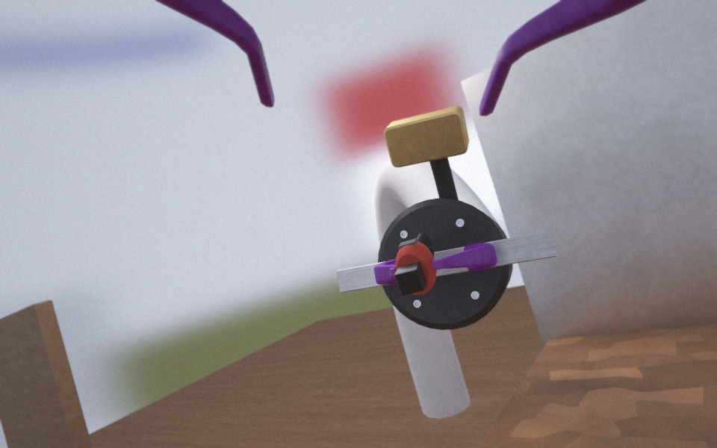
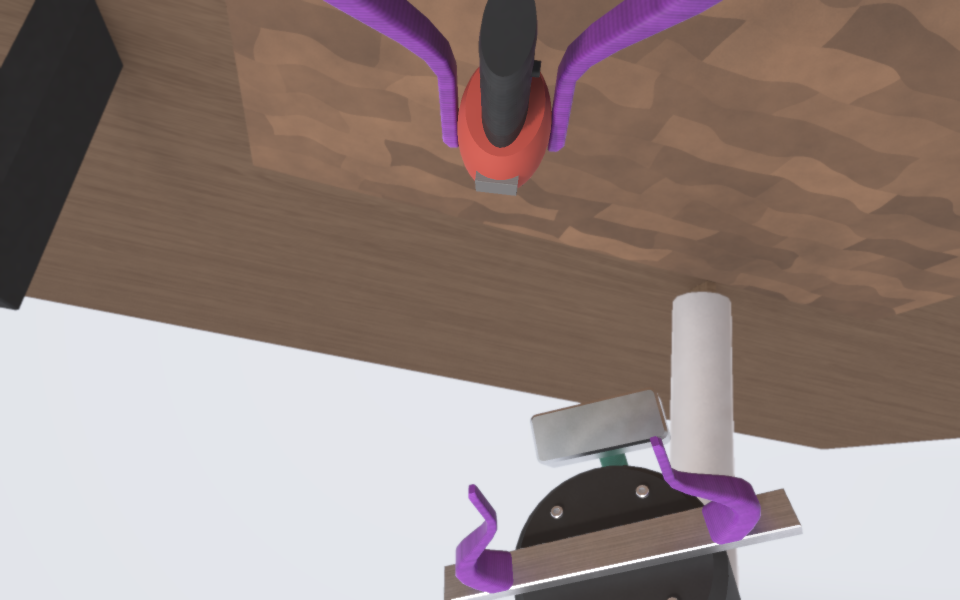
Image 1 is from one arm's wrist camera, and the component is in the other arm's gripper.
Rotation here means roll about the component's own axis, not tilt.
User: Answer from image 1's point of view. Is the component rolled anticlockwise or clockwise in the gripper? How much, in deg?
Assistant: anticlockwise, 4°
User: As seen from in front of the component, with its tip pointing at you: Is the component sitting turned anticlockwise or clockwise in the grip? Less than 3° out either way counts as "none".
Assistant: anticlockwise
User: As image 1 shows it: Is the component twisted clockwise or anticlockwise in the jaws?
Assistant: anticlockwise
